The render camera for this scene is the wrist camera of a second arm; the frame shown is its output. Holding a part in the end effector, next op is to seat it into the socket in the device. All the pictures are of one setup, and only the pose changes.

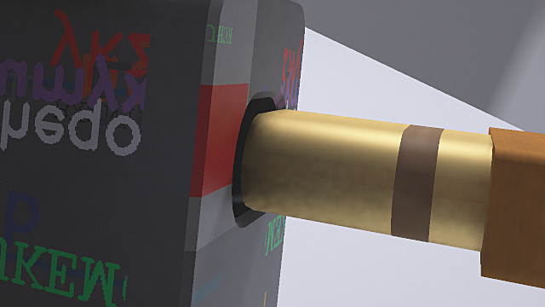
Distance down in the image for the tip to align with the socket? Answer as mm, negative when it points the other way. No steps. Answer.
0.0

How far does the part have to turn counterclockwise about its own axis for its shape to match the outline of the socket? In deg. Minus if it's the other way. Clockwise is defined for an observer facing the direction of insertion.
0.0

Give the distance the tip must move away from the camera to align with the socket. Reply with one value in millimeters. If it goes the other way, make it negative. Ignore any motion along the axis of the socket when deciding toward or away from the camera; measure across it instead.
0.0

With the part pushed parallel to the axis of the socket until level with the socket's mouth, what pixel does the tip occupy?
(262, 155)

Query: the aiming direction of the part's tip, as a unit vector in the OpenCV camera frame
[-0.90, -0.10, 0.42]

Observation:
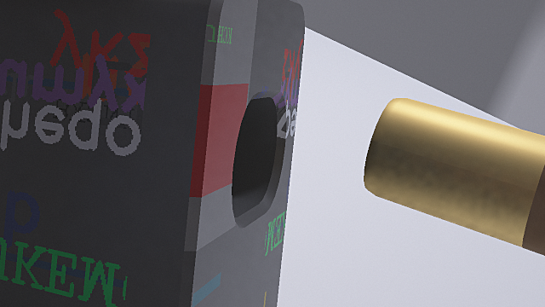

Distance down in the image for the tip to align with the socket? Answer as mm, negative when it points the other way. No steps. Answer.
2.6

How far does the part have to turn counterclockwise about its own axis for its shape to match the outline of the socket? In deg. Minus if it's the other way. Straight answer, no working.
7.9

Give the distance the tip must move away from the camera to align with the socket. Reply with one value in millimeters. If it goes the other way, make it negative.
-1.3

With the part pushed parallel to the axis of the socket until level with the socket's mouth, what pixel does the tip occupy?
(268, 130)

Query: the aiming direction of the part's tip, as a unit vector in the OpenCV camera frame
[-0.79, -0.25, 0.56]

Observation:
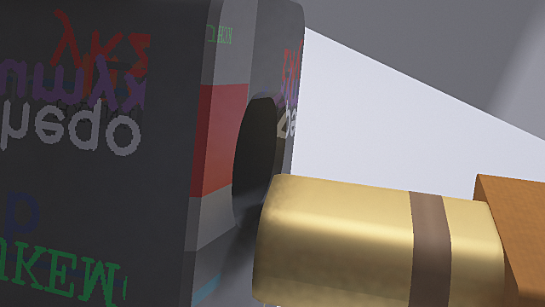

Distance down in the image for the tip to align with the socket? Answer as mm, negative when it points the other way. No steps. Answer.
-7.4

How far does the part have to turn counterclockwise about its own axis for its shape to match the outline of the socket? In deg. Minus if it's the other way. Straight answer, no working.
-12.1

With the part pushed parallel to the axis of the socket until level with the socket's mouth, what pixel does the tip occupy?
(252, 230)

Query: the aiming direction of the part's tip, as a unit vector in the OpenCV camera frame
[-0.95, -0.10, 0.30]

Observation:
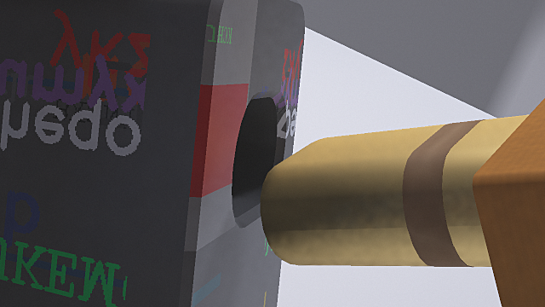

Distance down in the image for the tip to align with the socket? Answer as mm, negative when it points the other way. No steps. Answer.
-3.4

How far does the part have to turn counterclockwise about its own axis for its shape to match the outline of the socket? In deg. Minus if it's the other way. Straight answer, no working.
-11.9

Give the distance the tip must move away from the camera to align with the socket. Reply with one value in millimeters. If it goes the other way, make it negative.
1.0

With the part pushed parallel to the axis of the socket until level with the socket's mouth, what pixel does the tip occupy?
(255, 190)

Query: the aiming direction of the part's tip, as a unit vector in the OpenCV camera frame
[-0.73, 0.17, 0.67]

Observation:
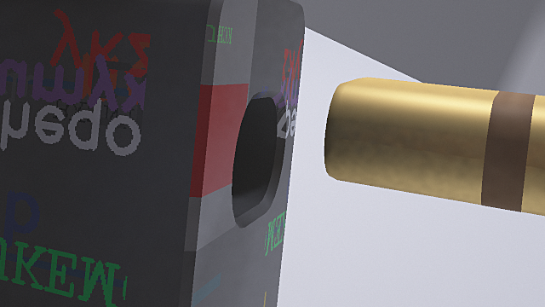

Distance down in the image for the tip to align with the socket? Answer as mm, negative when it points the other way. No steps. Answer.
4.1

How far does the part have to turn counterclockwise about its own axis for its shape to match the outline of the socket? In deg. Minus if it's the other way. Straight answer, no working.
-3.6

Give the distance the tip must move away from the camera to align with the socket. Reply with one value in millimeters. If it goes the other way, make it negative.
-2.3

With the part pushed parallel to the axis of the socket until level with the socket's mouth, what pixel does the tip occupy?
(272, 115)

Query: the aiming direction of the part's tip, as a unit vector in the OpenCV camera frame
[-0.87, -0.10, 0.49]

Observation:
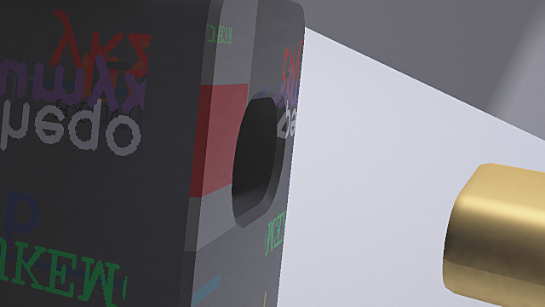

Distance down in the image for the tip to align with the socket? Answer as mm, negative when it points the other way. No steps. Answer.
-3.3

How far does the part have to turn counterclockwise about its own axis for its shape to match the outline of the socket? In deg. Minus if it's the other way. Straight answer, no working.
-13.6

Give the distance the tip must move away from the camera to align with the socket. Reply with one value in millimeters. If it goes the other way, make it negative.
-3.7

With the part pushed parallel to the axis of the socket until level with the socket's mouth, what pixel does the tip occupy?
(266, 189)

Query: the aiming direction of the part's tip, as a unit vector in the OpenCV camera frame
[-0.80, -0.12, 0.58]
